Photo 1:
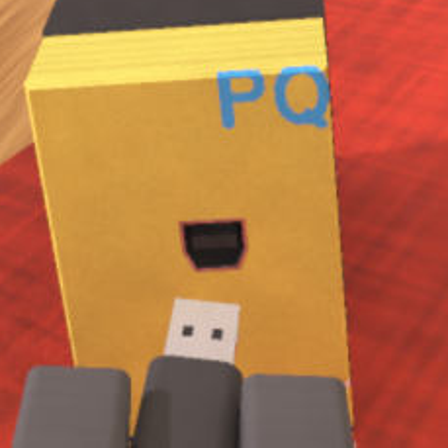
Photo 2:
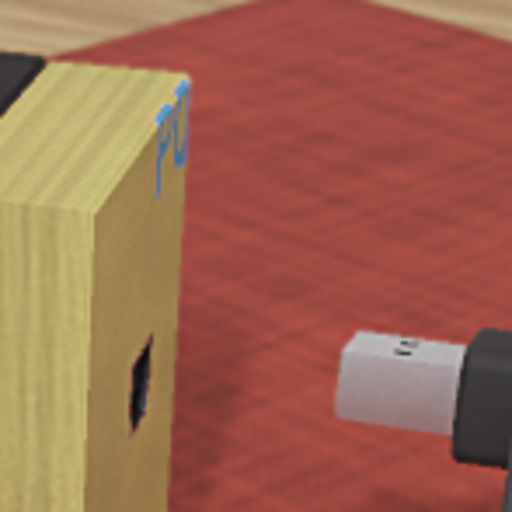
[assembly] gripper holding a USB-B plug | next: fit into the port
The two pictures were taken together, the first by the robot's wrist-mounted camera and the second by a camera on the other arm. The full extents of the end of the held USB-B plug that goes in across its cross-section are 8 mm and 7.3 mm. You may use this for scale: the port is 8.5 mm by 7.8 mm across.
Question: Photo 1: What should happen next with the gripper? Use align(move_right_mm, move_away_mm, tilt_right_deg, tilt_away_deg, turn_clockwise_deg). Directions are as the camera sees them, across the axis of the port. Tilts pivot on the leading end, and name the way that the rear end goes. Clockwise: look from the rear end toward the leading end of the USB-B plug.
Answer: align(0.3, 3.9, 3, 0, -8)
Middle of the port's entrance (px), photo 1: [214, 245]
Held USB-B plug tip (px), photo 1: [206, 323]
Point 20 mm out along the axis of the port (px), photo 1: [207, 344]
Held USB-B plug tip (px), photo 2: [345, 375]
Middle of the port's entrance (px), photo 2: [140, 387]
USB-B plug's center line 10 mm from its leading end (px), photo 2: [444, 390]
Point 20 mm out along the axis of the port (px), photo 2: [332, 411]
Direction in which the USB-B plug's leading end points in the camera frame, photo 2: [-0.93, -0.18, 0.32]
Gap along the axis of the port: 20.9 mm
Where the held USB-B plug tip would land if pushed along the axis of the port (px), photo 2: [142, 350]
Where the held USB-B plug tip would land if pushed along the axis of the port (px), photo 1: [214, 222]
